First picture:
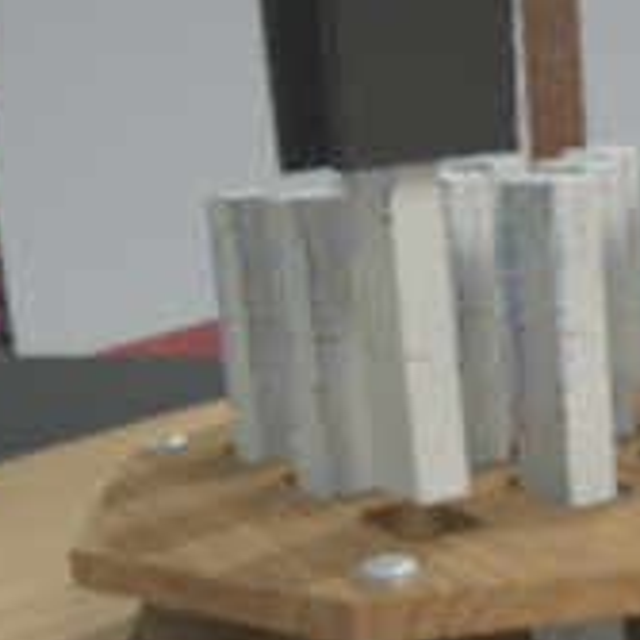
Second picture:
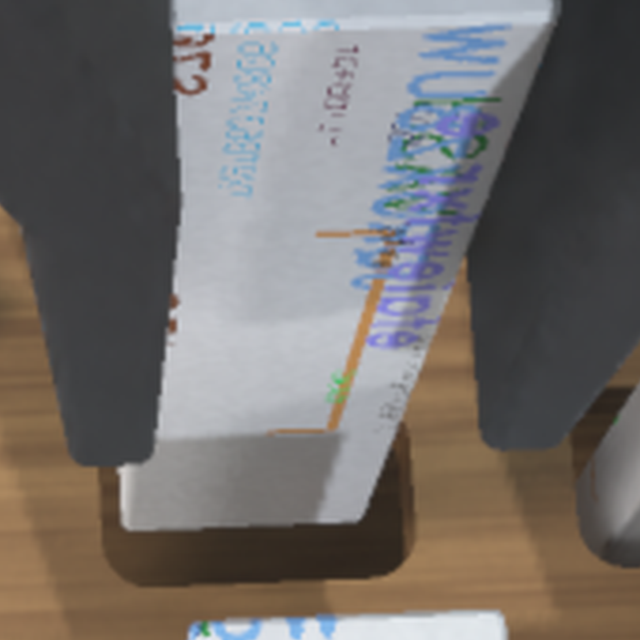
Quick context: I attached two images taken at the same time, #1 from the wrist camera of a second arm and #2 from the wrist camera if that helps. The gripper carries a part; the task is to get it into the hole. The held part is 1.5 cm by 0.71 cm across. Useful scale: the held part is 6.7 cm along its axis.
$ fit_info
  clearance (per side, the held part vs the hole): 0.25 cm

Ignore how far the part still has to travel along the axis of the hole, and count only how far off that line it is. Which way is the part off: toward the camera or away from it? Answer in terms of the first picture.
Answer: Toward the camera, 1 mm.
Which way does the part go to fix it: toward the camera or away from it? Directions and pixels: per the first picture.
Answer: Away from the camera, 1 mm.
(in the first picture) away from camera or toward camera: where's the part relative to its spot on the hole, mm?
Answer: toward camera, 1 mm
